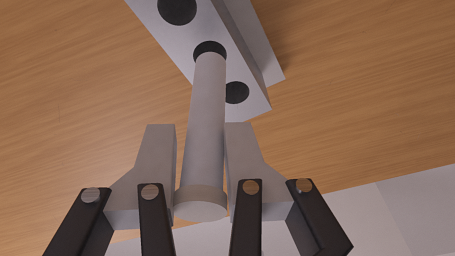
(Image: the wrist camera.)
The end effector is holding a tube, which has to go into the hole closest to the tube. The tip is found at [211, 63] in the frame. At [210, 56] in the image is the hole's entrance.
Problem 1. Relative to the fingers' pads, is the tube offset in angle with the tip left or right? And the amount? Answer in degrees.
Right, 5 degrees
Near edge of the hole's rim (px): [208, 40]
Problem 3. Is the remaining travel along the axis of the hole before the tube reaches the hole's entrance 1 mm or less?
No
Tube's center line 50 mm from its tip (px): [204, 154]
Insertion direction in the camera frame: [-0.09, -0.73, 0.68]
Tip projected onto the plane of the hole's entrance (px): [209, 45]
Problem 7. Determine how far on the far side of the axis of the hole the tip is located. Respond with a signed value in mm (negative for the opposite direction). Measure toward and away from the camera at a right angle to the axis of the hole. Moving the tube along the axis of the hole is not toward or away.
-6
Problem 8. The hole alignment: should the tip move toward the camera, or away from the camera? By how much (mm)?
Away, 6 mm
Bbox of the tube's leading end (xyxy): [197, 51, 224, 73]
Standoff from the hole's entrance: 16 mm
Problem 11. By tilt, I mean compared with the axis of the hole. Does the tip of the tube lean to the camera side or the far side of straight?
It leans to the camera side, by 4°.
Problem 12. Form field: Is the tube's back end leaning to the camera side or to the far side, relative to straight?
The back end leans 4° to the far side.
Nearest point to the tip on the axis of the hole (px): [211, 74]
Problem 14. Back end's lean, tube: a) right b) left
b
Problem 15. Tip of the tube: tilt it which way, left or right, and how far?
6° to the left
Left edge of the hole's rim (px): [193, 57]
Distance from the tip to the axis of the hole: 6 mm
